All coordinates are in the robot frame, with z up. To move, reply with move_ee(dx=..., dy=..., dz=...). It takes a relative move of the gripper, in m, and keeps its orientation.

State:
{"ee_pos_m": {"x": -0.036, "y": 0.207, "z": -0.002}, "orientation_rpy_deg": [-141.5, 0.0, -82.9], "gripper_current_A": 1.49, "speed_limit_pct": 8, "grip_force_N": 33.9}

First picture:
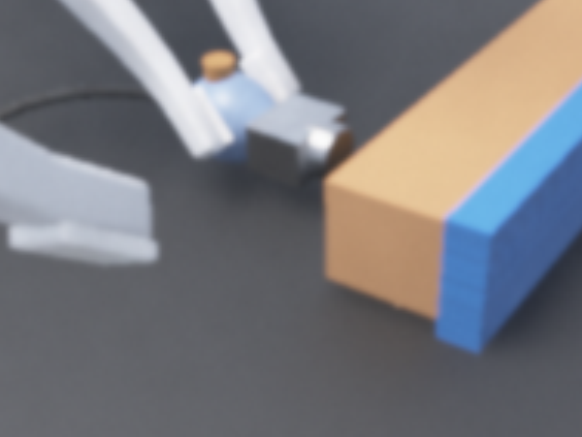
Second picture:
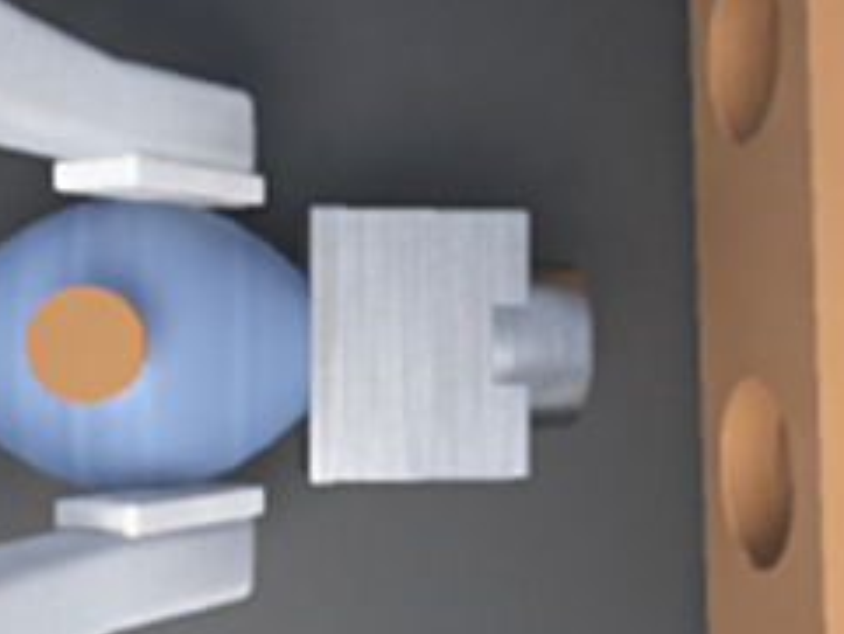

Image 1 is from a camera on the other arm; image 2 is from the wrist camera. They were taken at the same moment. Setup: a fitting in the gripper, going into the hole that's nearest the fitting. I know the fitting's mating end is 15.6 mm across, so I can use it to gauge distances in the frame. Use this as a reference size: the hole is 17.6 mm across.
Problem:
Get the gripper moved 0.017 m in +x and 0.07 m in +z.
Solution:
move_ee(dx=0.017, dy=0.000, dz=0.070)
